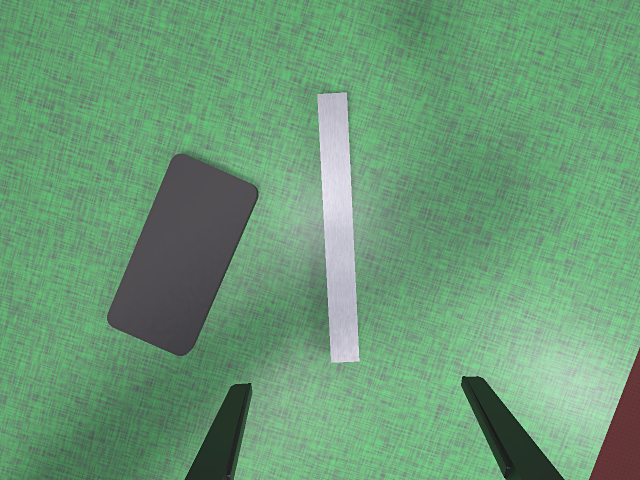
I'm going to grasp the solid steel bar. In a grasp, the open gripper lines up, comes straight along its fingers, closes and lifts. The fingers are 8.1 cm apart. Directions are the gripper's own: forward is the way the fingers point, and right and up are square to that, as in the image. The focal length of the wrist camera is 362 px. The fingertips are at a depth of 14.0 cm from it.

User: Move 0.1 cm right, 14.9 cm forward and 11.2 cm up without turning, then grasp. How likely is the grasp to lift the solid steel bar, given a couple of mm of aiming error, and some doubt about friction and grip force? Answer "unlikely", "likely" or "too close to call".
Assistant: unlikely
